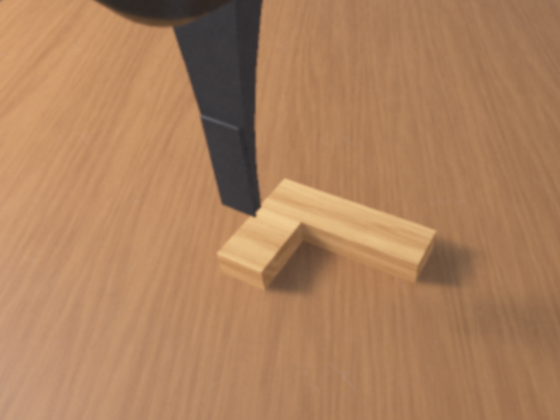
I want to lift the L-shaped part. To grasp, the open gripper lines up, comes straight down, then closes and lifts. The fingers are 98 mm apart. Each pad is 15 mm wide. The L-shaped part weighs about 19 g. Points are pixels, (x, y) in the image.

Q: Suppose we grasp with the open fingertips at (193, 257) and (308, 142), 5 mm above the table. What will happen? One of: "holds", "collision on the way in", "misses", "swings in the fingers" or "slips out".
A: misses
